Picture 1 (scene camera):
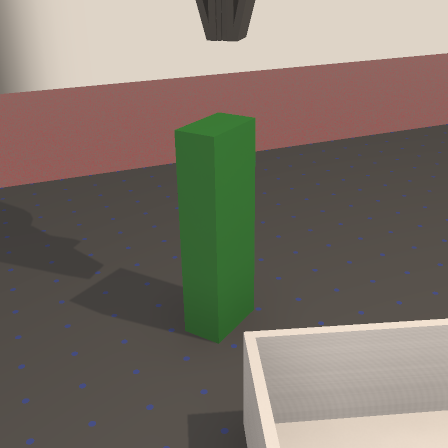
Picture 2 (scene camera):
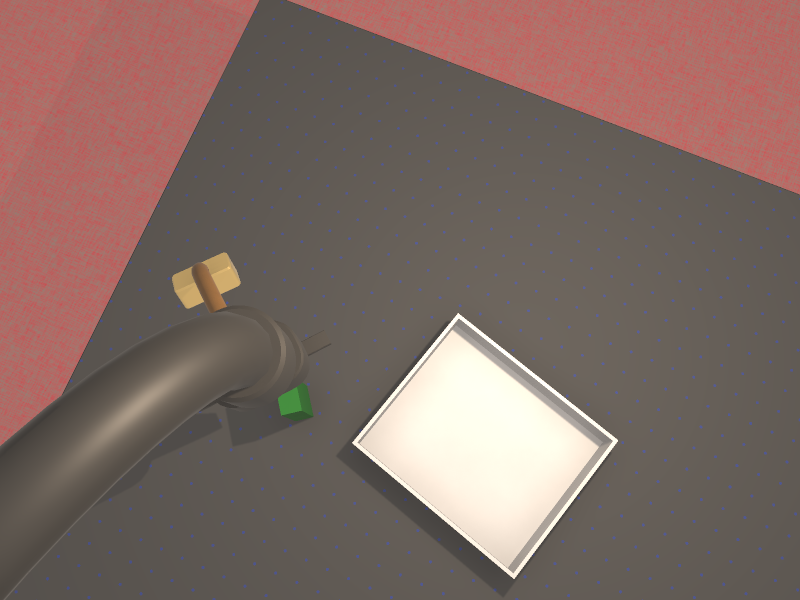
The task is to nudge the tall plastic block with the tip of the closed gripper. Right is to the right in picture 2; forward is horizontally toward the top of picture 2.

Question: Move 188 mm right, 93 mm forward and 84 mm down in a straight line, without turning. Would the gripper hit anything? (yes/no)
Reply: no
